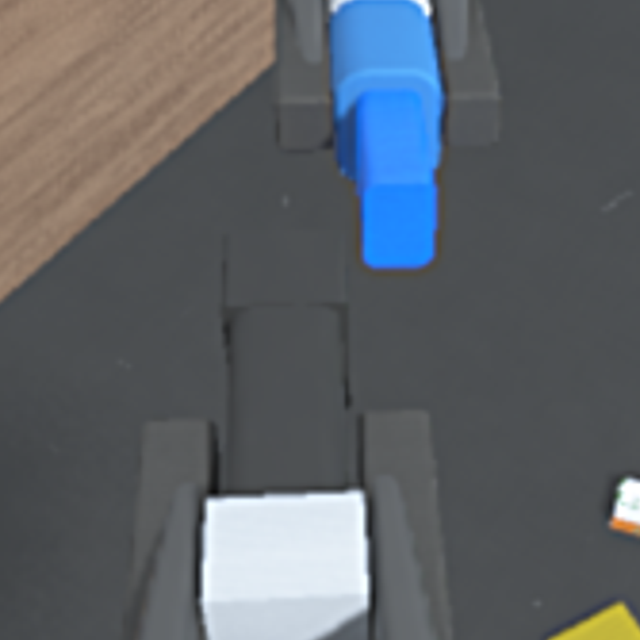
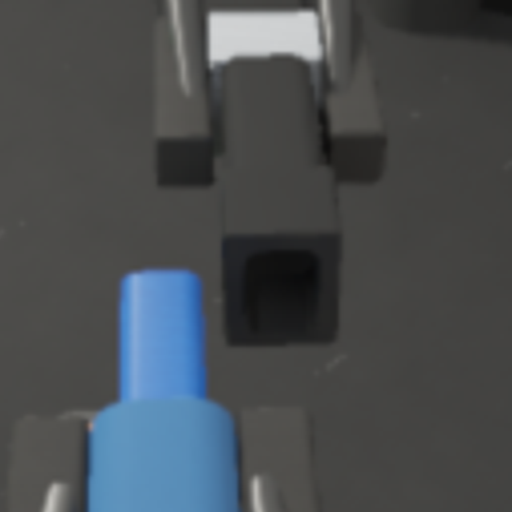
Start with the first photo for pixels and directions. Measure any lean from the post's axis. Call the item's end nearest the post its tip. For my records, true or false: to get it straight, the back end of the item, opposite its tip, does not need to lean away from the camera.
True

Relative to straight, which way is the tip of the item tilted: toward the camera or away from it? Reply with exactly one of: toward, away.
toward

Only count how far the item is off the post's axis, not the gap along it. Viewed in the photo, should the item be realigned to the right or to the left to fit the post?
Right

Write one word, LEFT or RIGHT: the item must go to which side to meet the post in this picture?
RIGHT

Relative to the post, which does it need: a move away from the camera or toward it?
toward
